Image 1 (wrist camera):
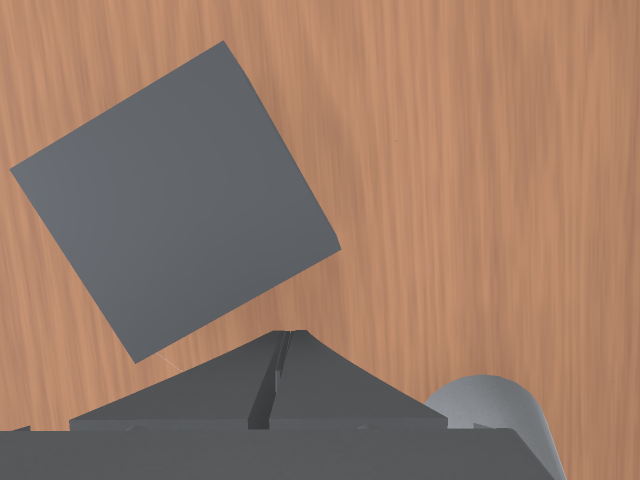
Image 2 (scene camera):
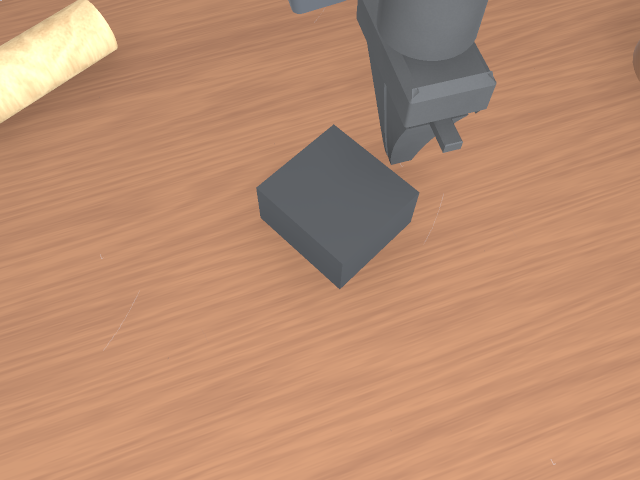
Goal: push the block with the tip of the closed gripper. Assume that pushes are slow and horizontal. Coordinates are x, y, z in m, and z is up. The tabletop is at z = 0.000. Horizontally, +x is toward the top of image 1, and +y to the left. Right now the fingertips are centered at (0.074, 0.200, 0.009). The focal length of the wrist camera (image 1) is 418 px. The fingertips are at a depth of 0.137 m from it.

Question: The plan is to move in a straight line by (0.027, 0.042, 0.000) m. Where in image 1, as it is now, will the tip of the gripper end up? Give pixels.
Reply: (159, 266)

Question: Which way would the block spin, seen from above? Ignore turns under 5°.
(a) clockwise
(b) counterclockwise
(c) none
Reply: a
